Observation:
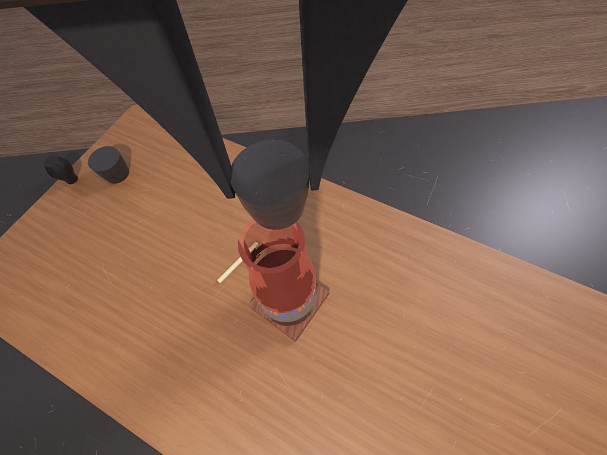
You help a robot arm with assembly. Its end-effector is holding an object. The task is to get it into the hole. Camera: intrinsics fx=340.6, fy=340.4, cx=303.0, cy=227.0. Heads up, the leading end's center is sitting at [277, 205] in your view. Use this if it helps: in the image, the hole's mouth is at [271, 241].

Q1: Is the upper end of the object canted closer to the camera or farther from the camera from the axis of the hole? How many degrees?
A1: 0°
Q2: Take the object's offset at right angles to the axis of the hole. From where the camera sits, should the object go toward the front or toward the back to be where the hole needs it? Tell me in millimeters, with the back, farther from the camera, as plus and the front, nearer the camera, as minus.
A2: -2.2 mm
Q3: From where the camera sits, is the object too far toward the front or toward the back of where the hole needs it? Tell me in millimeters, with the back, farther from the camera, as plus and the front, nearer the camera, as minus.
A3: +2.2 mm
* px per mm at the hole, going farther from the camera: 1.6
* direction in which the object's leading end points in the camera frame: [0.04, 0.45, 0.89]
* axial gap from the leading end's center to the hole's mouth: 32.3 mm
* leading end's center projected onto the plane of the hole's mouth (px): [283, 234]
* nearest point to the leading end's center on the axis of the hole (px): [262, 212]
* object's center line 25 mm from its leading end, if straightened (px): [270, 174]
